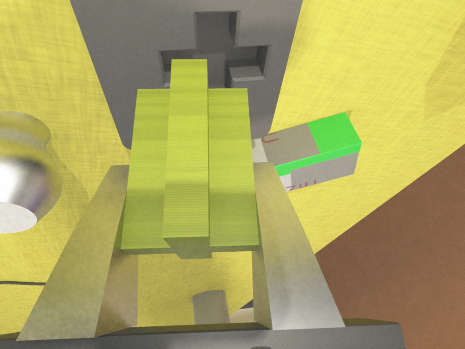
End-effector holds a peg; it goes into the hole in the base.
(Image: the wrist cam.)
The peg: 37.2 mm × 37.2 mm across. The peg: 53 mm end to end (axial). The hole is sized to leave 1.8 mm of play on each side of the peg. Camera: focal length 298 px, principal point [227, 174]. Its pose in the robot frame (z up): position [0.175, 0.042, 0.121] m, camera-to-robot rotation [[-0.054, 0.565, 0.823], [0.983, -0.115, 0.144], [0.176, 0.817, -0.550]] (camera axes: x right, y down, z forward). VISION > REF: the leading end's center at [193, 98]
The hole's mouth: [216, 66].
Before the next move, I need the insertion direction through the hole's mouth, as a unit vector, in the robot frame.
[0.00, 0.00, -1.00]

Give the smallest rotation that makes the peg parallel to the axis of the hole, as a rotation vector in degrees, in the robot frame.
[-7, -11, 0]

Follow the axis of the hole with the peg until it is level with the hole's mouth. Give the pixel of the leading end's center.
[189, 68]

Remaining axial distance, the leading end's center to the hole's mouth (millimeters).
17.0 mm

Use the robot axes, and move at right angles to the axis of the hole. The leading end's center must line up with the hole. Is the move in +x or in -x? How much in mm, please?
0.3 mm -x

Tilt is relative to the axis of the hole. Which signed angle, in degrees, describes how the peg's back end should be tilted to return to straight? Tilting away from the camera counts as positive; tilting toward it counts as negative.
-10°

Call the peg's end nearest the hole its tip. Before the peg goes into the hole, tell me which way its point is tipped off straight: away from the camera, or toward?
Toward

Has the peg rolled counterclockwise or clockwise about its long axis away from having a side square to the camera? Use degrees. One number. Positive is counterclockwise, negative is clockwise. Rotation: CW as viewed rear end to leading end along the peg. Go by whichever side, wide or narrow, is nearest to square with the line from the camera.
5

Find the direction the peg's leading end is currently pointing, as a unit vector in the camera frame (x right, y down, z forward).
[-0.03, -0.92, 0.39]

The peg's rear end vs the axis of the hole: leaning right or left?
left

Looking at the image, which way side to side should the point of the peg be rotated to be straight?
Left

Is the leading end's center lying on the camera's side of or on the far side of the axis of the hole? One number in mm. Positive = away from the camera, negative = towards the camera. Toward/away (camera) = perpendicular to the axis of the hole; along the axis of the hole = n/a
-1.4

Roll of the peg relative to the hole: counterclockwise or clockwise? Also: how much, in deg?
3° counterclockwise
